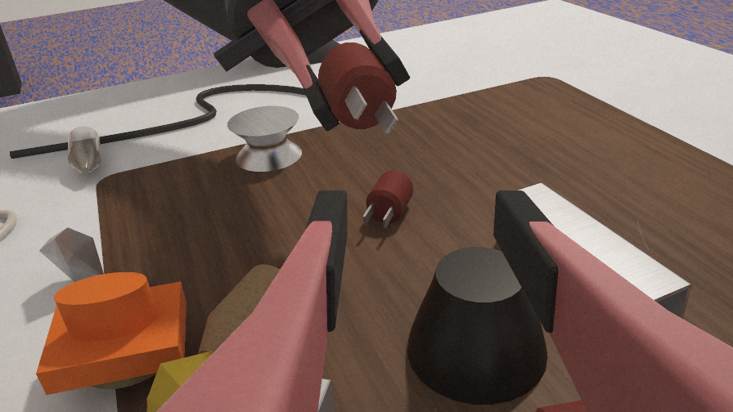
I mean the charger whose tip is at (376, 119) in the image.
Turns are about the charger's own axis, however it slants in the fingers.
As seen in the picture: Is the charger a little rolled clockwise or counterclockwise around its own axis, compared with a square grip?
Counterclockwise
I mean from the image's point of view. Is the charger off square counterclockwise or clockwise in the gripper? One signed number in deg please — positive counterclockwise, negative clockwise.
+29
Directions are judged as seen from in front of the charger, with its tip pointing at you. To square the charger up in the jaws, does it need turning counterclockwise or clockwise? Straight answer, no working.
Clockwise
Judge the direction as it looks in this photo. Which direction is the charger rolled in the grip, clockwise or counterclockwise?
Counterclockwise
